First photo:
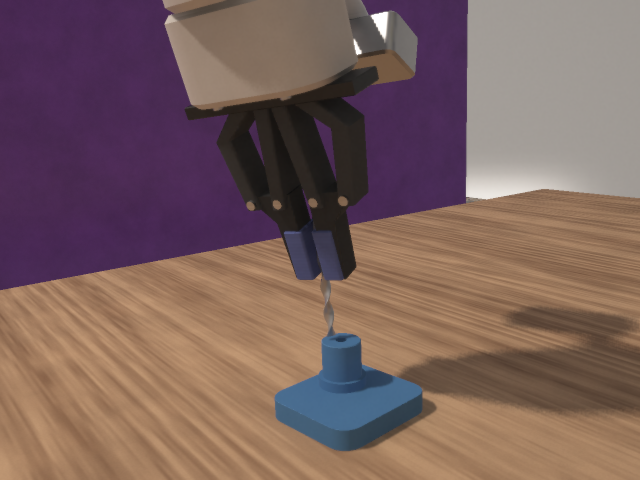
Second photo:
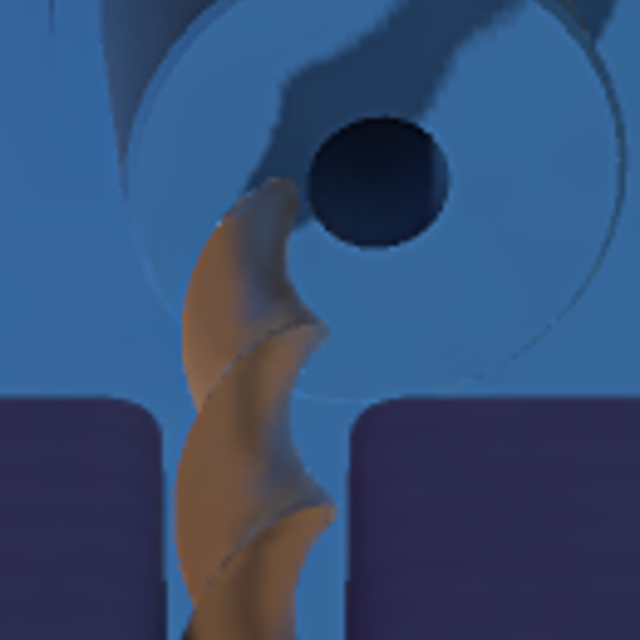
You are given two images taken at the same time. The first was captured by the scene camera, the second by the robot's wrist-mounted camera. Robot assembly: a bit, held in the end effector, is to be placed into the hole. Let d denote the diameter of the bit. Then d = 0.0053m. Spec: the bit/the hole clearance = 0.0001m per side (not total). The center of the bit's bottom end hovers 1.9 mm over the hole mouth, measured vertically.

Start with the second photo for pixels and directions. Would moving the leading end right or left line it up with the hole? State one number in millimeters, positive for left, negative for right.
-5.0

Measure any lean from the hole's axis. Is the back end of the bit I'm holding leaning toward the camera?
Yes.

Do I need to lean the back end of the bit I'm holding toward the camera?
No.

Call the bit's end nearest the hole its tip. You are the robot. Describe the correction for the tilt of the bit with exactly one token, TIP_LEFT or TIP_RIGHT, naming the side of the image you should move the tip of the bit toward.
TIP_LEFT

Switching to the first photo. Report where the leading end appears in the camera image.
[331, 335]

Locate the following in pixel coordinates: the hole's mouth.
[341, 339]

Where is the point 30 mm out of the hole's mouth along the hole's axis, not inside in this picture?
[339, 279]

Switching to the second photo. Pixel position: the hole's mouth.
[378, 183]

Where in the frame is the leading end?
[255, 234]

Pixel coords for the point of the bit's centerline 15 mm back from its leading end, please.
[255, 414]

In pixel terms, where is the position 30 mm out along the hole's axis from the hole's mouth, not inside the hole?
[500, 578]

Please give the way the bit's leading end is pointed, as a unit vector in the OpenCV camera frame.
[0.00, -0.40, 0.92]

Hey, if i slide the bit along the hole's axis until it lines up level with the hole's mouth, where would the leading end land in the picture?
[251, 213]

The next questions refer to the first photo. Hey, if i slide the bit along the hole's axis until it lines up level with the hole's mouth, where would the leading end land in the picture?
[331, 339]
